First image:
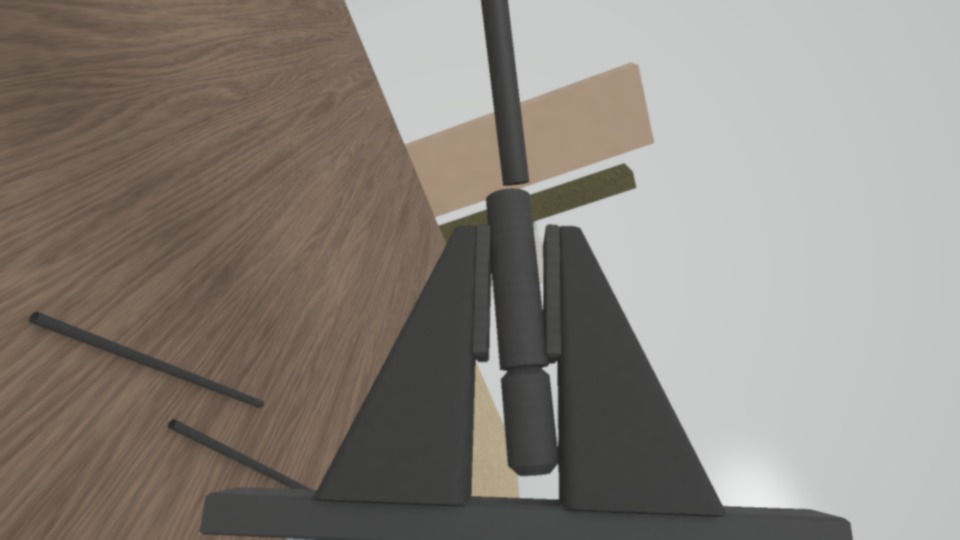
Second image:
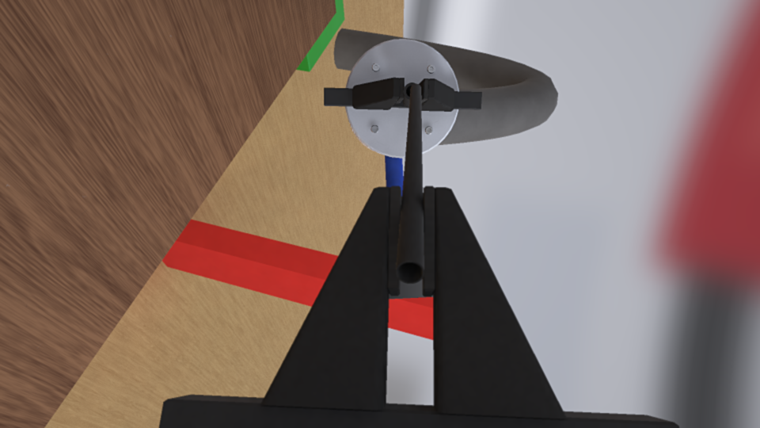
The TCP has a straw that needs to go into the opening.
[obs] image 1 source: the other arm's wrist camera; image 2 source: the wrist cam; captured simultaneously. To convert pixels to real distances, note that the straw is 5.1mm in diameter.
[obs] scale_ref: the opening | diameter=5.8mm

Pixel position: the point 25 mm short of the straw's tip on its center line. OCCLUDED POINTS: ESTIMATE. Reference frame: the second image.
(415, 102)
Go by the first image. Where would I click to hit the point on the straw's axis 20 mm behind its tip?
(503, 75)
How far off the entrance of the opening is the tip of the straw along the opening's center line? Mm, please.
3 mm
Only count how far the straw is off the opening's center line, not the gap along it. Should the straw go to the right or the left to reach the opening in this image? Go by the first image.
The left
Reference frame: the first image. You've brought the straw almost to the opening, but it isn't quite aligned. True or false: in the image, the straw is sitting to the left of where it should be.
False
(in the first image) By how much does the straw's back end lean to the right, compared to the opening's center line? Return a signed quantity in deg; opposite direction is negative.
-1
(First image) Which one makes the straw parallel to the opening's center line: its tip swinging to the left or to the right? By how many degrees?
Left, 1°
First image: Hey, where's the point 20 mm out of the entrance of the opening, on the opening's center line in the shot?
(498, 104)
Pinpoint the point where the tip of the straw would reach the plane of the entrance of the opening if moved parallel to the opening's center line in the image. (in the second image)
(415, 89)
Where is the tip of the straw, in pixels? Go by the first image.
(516, 183)
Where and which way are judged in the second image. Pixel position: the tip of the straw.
(415, 89)
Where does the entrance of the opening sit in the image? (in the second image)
(411, 91)
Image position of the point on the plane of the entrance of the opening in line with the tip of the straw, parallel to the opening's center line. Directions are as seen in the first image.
(517, 198)
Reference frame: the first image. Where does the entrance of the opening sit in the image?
(507, 198)
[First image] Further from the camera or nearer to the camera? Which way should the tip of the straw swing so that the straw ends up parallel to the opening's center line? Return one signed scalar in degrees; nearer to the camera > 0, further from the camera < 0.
20
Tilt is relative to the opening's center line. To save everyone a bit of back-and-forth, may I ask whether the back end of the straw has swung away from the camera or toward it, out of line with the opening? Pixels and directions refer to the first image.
Toward
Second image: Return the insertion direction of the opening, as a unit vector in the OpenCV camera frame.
[0.04, -0.16, 0.99]
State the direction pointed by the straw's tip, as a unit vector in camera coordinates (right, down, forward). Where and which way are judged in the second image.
[0.08, -0.48, 0.87]
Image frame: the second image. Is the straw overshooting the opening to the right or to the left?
right
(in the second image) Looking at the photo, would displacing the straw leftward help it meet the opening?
Yes
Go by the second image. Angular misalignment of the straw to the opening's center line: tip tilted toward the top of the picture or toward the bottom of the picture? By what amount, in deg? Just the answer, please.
Up, 20°
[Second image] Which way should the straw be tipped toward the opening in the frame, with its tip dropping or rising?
dropping
